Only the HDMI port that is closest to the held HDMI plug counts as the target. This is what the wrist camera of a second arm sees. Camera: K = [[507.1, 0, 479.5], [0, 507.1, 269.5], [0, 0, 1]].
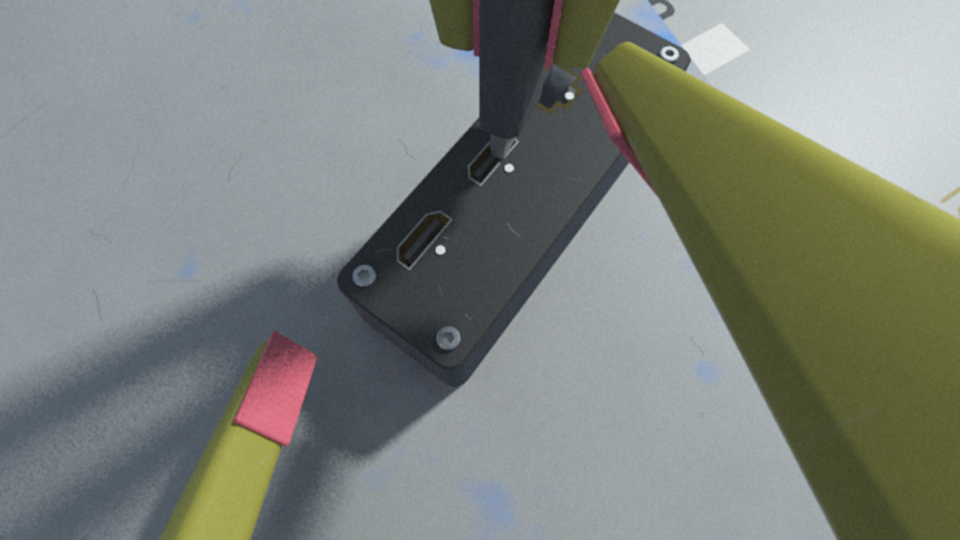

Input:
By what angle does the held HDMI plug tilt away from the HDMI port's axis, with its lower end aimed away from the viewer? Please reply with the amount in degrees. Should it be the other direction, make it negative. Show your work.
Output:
If it were straight, the held HDMI plug would be seen about 36° from end-on
It's seen about 36° from end-on
Its upper end leans 36 - 36 = 0°
=> 0
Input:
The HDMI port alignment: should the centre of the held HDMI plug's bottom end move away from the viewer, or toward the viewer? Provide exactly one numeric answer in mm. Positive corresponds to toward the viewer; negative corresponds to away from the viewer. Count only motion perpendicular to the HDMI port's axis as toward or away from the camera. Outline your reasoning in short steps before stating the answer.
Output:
Lower end at (507, 134), HDMI port at (490, 157)
Gap along the axis ≈ 0.2 mm
Pushed straight in, it lands at (507, 134)
Its miss has a component of 23.7 px away from the viewer
Scale that way ≈ 3.6 px/mm
Offset = 23.7 / 3.6 = 6.6 mm
=> 6.6
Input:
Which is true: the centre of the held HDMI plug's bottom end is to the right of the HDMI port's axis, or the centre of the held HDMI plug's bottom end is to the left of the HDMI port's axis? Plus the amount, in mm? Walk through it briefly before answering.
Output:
Lower end at (507, 134), HDMI port at (490, 157)
Gap along the axis ≈ 0.2 mm
Pushed straight in, it lands at (507, 134)
Its miss has a component of 15.6 px to the right
Scale that way ≈ 4.25 px/mm
Offset = 15.6 / 4.25 = 3.7 mm
=> 3.7 mm right
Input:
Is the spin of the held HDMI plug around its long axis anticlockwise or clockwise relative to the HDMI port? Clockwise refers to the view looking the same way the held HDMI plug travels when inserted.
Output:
anticlockwise
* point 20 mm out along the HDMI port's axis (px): (492, 99)
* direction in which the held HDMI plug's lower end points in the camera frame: [0.00, 0.36, 0.93]
